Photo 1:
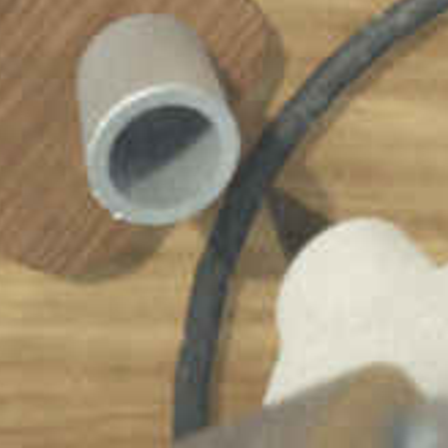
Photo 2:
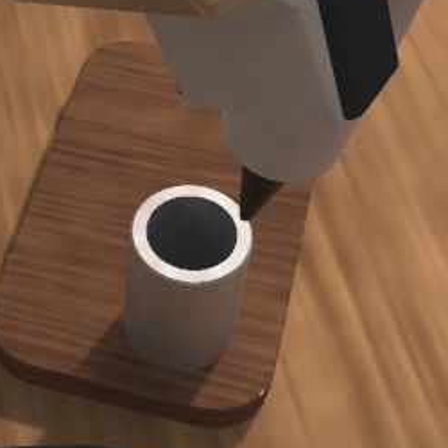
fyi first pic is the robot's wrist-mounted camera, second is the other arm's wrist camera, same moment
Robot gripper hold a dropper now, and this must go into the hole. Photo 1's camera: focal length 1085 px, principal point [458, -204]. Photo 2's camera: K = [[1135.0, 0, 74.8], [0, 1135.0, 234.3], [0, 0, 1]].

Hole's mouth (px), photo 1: [165, 156]
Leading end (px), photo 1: [268, 190]
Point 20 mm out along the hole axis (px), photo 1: [186, 238]
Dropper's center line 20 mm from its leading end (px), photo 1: [337, 276]
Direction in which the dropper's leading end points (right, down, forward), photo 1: [-0.51, -0.14, 0.85]
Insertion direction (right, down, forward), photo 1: [-0.37, -0.15, 0.92]
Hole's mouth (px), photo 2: [191, 232]
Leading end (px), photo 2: [245, 215]
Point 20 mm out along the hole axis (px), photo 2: [203, 151]
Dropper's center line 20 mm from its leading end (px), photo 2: [278, 140]
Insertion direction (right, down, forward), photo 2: [0.00, 0.57, 0.82]
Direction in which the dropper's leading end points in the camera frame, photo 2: [-0.07, 0.46, 0.89]
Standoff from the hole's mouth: 16.0 mm
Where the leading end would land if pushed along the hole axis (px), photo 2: [232, 277]
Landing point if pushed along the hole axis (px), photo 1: [243, 131]
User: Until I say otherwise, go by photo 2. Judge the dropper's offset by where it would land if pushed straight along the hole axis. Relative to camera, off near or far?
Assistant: Near
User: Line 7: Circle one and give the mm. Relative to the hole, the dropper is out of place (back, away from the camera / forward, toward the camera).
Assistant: Forward, toward the camera, 7.0 mm
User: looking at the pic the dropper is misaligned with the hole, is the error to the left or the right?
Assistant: to the right
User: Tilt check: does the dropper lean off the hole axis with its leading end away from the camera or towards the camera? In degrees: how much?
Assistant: Away, 6.9°
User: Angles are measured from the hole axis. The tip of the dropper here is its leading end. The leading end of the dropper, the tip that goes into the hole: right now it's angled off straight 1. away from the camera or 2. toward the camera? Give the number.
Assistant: 1
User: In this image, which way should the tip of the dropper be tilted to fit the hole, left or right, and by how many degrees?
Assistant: Right, 5.6 degrees
